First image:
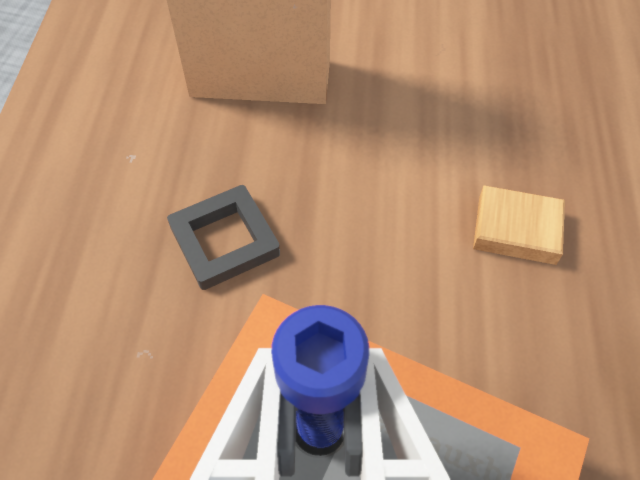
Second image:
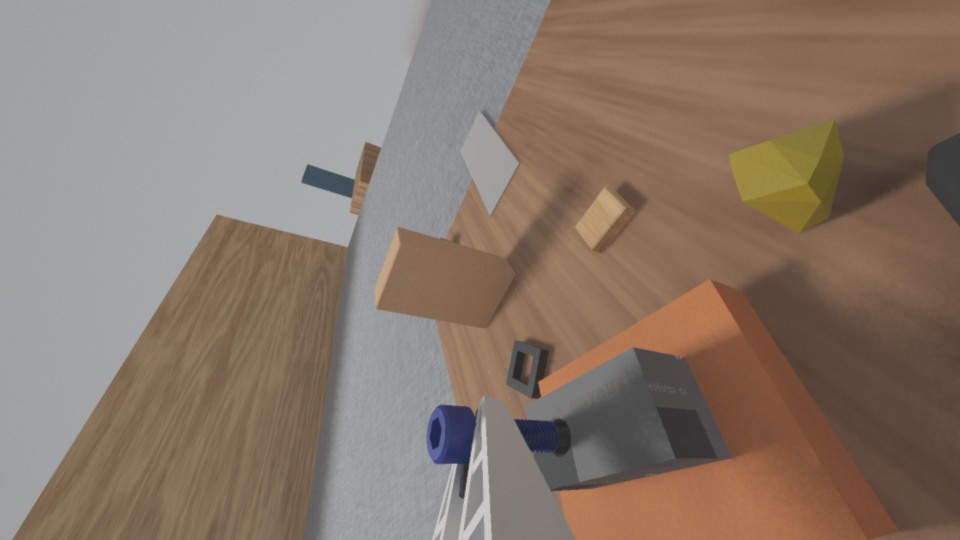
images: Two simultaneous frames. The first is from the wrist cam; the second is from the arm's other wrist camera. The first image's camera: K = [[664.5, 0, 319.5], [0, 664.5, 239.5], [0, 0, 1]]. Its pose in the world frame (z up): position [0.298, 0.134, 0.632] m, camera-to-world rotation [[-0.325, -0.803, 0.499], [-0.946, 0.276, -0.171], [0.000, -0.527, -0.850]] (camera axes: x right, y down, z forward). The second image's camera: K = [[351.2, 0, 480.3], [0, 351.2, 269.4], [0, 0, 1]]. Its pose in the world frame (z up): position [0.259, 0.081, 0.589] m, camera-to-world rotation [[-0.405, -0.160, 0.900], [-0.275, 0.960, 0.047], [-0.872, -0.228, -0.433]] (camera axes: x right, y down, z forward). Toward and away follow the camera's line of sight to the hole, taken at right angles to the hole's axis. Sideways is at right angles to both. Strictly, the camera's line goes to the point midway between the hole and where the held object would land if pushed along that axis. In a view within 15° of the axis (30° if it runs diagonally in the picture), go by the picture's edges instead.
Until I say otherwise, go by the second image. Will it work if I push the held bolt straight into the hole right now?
Yes. It's lined up and straight, so guide it straight in.
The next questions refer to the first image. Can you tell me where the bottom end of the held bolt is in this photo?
[320, 424]
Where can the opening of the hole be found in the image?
[319, 428]
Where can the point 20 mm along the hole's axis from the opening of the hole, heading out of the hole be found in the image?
[319, 388]
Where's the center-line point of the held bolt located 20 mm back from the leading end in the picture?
[320, 383]
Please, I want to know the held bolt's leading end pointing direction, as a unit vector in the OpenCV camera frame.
[0.00, 0.53, 0.85]
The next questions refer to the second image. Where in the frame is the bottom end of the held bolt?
[550, 436]
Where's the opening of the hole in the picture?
[558, 436]
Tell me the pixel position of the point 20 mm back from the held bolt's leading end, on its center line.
[486, 434]
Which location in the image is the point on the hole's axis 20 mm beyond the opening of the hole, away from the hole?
[495, 434]
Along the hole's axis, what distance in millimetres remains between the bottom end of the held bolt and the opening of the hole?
3 mm
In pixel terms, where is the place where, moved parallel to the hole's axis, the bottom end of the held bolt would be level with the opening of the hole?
[559, 436]
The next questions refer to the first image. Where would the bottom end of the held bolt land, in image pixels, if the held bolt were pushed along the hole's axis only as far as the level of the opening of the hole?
[320, 429]
